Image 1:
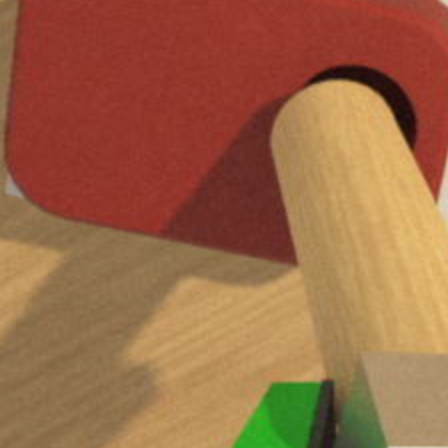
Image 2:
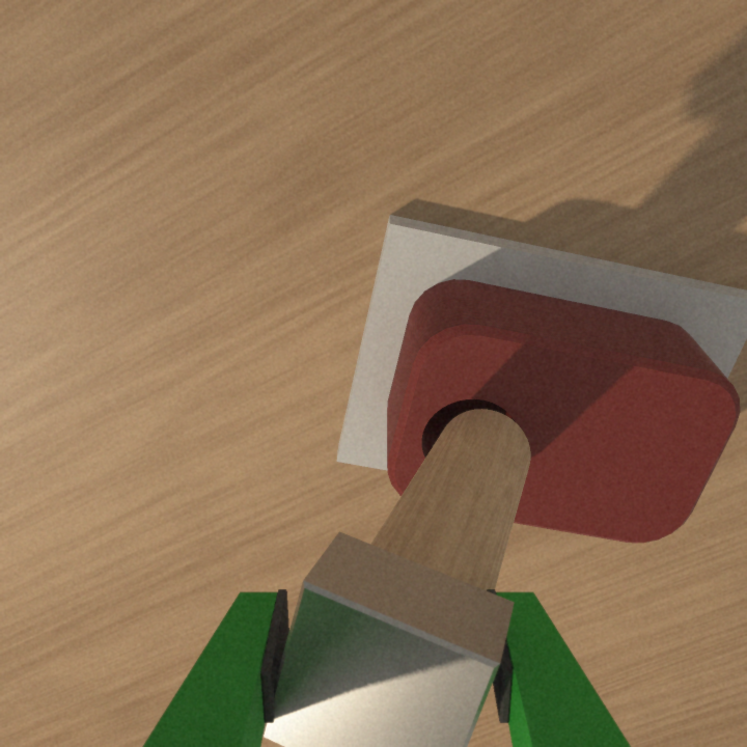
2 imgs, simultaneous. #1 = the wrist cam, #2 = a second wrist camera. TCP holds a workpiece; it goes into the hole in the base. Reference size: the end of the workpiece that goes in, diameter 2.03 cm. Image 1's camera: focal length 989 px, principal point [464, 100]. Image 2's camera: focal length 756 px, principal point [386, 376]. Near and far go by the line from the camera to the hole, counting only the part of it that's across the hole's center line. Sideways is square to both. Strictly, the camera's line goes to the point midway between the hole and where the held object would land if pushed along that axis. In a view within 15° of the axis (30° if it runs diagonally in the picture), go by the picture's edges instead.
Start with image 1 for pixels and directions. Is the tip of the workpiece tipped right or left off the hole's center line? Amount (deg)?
20° left
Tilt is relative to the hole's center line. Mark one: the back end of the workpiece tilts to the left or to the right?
right
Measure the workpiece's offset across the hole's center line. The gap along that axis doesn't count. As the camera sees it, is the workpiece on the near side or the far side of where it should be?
the far side
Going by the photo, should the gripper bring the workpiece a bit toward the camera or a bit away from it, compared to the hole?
A bit toward the camera, 1.2 mm.
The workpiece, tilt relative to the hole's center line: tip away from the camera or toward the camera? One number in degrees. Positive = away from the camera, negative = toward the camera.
-4
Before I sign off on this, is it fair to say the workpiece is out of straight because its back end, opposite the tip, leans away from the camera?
Yes
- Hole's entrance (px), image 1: [352, 128]
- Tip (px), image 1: [333, 137]
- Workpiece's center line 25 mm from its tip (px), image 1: [362, 217]
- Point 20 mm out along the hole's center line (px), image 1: [337, 164]
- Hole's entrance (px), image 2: [470, 441]
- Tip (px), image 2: [483, 453]
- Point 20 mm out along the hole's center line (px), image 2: [480, 495]
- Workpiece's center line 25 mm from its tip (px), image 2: [462, 500]
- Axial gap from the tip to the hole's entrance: 5.0 mm
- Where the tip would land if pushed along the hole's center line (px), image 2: [481, 440]
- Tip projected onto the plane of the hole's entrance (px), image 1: [337, 128]
